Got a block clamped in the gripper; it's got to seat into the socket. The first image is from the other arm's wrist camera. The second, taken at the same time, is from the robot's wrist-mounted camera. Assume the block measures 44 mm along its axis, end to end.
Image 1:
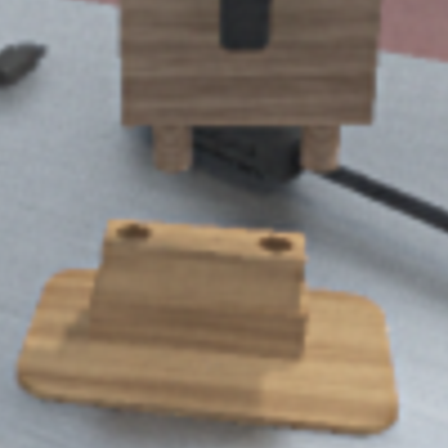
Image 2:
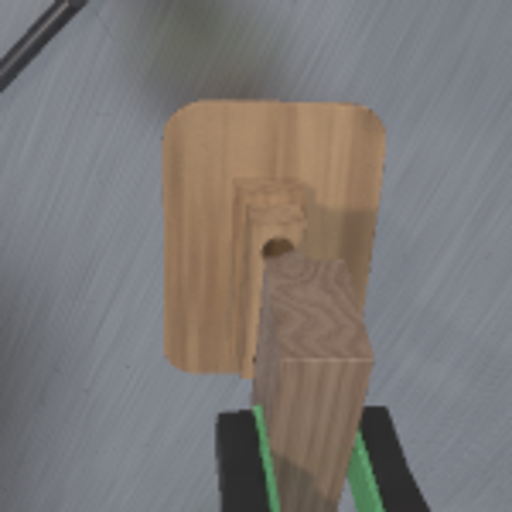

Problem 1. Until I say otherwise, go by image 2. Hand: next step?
Swing the block's tail end 3° right and 4° towards the camera, pivoting on its leading end. Shift the block 1.9 mm left and 7.5 mm away from the camera. Then slide it straight in.

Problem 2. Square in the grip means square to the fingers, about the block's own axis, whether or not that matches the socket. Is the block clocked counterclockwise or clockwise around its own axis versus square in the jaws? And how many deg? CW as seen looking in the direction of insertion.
0°

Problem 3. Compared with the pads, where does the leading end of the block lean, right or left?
Right
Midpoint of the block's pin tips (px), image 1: [244, 166]
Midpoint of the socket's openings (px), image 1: [203, 238]
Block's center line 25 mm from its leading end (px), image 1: [246, 59]
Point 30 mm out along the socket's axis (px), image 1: [214, 118]
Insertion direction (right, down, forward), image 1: [0.01, 0.88, 0.48]
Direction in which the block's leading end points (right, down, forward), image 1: [0.08, 0.90, 0.44]
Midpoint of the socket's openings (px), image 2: [273, 308]
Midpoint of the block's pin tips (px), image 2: [285, 323]
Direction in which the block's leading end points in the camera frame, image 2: [0.05, -0.57, 0.82]
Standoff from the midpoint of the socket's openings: 18.8 mm
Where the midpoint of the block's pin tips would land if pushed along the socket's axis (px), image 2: [274, 282]
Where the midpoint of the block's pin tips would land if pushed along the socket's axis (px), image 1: [237, 240]
